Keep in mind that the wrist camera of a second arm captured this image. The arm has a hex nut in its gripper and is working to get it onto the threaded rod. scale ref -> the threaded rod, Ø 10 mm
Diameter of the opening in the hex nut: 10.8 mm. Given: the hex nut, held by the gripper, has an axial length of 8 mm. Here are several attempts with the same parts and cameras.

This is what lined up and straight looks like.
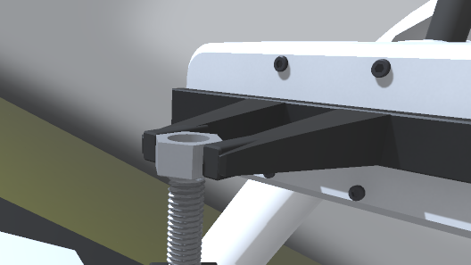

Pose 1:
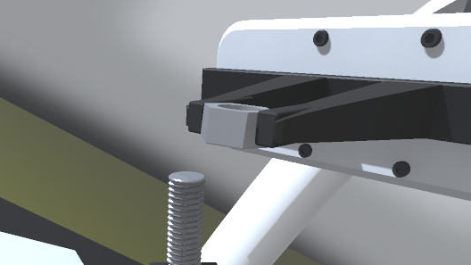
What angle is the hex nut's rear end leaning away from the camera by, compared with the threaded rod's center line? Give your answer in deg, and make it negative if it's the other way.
1

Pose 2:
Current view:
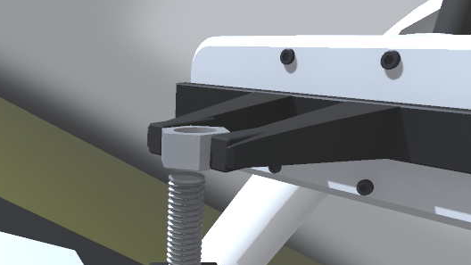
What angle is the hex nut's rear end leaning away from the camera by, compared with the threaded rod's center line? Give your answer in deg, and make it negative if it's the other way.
3
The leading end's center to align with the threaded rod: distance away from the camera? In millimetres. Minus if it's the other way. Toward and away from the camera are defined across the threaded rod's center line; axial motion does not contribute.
1.6

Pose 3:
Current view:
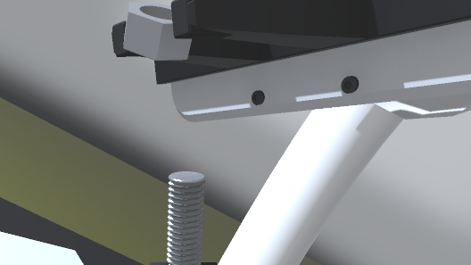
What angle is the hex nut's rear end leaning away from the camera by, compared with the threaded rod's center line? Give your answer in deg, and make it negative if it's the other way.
-15
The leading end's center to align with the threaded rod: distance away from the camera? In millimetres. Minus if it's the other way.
-8.4

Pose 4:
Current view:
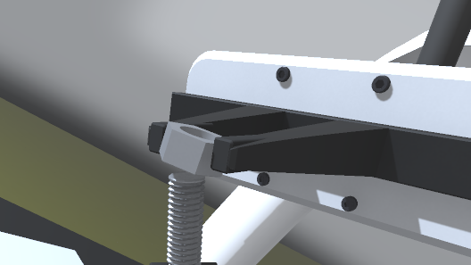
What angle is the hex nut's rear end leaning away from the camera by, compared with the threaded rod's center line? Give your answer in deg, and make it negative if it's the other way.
0
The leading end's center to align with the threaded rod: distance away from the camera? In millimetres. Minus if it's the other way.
-1.9
